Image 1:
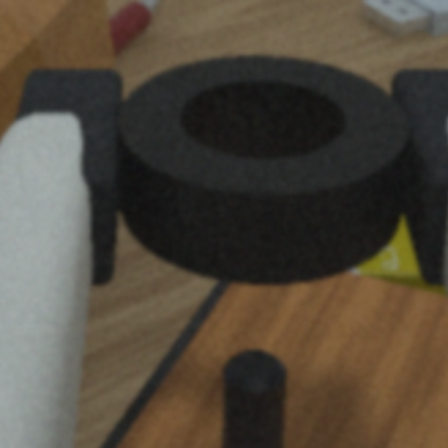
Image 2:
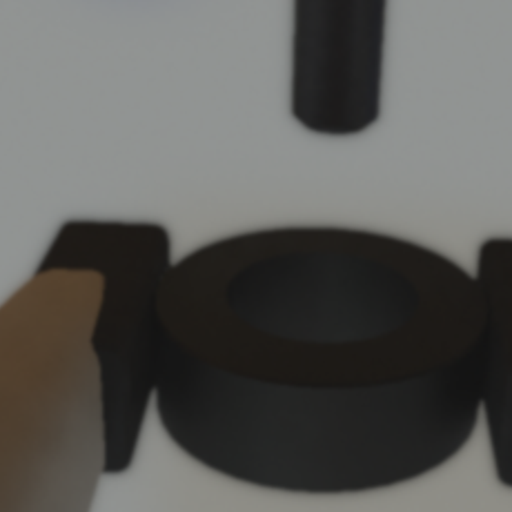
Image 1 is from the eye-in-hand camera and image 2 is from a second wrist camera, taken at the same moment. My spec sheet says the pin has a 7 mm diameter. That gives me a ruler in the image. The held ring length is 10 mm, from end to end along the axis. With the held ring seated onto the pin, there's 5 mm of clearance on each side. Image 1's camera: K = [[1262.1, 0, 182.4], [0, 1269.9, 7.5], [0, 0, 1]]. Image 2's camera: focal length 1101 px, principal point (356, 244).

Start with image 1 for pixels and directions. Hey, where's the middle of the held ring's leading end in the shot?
(260, 203)
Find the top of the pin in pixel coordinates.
(255, 364)
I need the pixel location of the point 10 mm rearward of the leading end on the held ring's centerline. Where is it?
(262, 119)
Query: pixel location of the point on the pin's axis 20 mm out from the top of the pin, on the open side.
(259, 204)
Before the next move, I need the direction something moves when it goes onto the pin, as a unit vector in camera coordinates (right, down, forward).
[0.00, 0.92, 0.39]
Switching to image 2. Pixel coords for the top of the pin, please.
(334, 124)
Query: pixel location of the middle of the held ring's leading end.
(322, 293)
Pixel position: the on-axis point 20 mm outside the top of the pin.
(324, 345)
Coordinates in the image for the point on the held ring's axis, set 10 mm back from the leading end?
(318, 389)
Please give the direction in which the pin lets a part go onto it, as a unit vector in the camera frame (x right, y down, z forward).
[0.05, -0.90, -0.43]
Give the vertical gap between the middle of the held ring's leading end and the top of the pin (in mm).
17
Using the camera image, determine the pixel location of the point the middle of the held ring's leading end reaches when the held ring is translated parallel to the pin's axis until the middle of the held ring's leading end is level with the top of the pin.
(330, 106)
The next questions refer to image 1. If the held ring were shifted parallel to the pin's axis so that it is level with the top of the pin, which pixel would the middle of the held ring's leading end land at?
(256, 337)
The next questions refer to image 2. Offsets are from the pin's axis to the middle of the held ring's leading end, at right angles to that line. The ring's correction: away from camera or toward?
Toward the camera.
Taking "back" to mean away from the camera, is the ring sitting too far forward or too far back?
too far back
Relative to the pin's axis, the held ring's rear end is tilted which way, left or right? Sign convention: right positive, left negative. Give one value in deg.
0
